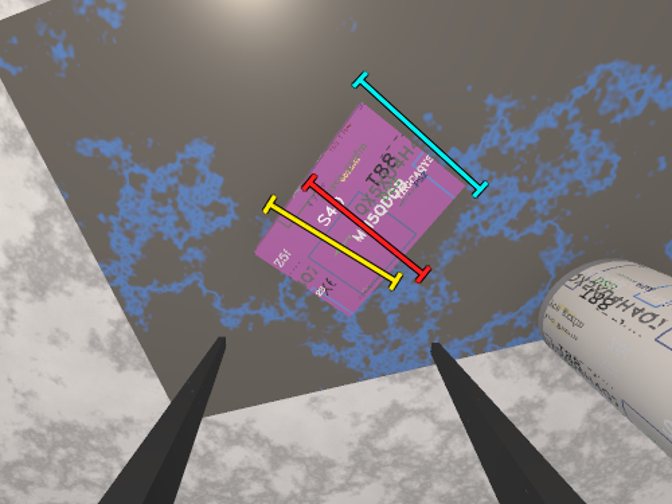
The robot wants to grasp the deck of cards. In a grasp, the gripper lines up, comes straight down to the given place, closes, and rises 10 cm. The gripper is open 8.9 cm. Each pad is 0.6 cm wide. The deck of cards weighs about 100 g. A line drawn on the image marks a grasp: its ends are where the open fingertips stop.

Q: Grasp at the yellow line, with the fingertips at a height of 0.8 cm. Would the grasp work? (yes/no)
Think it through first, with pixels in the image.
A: Open fingertips: (269, 204) and (395, 281)
Way in: clear.
The fingers overlap it by 1.1 cm from their tips.
Width at the pads: 6.8 cm
Once gripped, the pads press on it head-on.
Weight: about 100 g
Center of mass: (353, 216), 2.0 cm horizontally from the middle of where it's gripped
The pads can hold that.
Answer: yes
